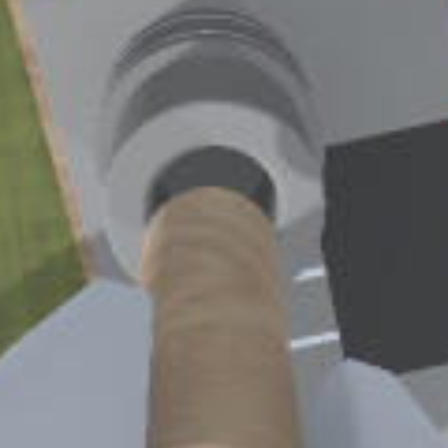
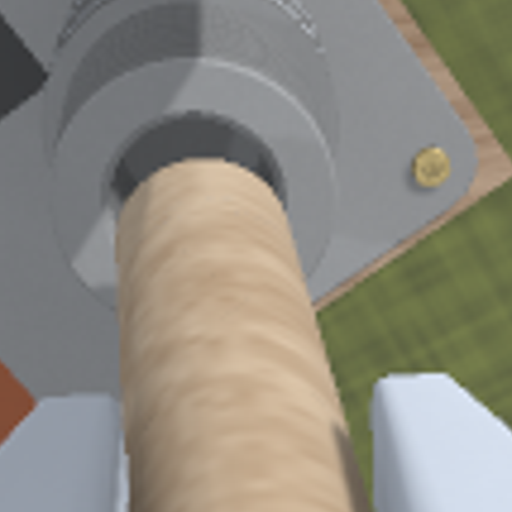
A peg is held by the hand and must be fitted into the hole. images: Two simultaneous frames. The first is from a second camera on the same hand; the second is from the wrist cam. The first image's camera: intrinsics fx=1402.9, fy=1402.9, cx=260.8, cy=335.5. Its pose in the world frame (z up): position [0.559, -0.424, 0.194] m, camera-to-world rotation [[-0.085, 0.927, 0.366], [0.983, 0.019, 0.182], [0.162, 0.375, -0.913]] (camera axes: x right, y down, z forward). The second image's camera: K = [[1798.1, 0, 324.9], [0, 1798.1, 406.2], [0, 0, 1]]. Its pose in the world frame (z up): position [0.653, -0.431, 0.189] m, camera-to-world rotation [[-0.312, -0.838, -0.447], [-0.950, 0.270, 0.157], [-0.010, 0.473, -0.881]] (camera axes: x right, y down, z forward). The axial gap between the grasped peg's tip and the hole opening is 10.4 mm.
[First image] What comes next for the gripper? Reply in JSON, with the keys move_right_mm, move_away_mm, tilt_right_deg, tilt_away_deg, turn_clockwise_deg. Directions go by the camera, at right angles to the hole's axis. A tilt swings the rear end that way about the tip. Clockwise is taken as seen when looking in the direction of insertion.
{"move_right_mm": 0.8, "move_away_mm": -0.4, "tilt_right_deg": 1, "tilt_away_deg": 2, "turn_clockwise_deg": 0}
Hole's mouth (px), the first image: (215,210)
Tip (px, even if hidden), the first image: (210,246)
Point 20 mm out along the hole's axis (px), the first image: (220,275)
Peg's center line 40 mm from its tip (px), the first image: (207,405)
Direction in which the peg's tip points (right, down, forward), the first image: [-0.03, -0.37, 0.93]
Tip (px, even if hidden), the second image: (201,234)
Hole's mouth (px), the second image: (193,202)
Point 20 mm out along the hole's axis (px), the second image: (196,286)
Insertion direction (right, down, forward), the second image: [-0.08, -0.42, 0.91]
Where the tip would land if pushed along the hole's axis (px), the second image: (199,194)
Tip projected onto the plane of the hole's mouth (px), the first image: (208,214)
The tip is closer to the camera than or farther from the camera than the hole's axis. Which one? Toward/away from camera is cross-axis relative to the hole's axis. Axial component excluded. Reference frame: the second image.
Closer
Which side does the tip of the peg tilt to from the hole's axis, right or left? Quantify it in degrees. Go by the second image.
Left, 2°
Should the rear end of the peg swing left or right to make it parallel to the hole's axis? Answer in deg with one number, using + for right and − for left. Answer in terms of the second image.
-2
